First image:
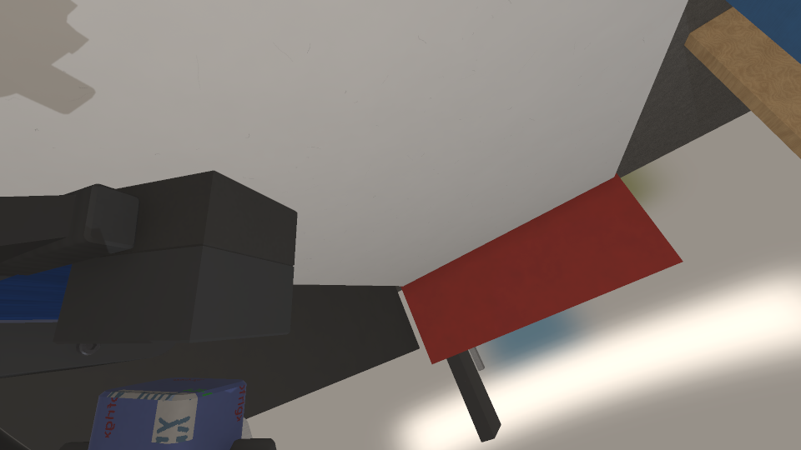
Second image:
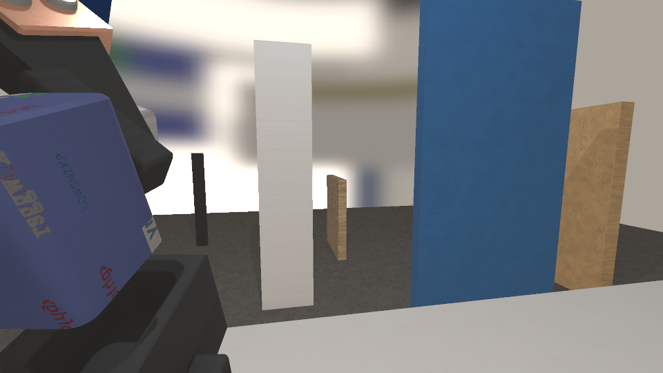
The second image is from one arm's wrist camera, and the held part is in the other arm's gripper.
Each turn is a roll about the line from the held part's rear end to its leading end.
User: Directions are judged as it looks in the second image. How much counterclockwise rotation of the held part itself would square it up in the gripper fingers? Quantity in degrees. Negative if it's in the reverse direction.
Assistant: -17
